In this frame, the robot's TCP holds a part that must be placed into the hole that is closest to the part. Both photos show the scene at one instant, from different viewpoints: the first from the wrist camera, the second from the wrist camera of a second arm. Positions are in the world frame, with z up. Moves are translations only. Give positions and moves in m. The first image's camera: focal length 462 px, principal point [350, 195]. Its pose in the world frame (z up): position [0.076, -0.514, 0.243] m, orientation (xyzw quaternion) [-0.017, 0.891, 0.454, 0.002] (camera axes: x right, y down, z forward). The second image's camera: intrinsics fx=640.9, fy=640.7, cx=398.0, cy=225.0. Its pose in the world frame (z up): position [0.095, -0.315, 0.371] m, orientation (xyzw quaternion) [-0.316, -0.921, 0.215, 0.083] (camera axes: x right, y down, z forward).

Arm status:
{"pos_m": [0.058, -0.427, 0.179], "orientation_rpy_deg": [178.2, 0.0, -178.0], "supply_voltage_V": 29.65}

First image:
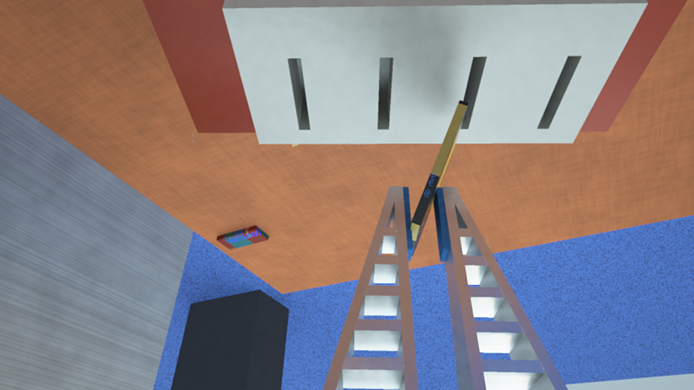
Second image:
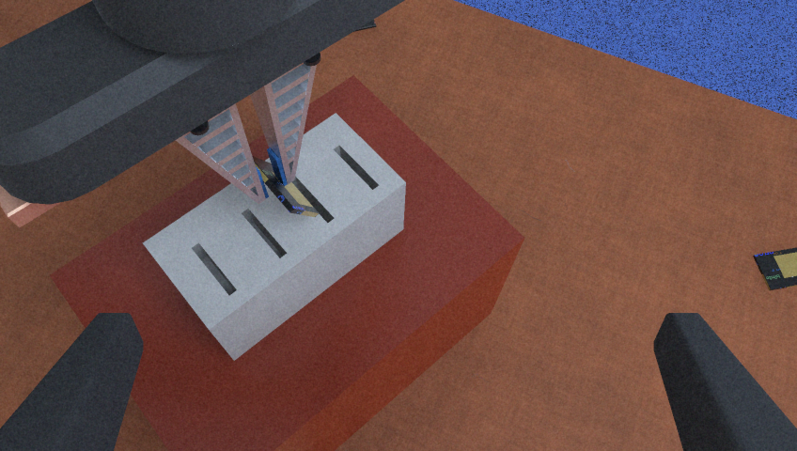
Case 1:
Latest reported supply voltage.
29.65 V
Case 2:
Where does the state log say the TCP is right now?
[0.058, -0.427, 0.179]
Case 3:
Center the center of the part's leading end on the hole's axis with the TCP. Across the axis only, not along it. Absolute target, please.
[0.053, -0.427, 0.179]
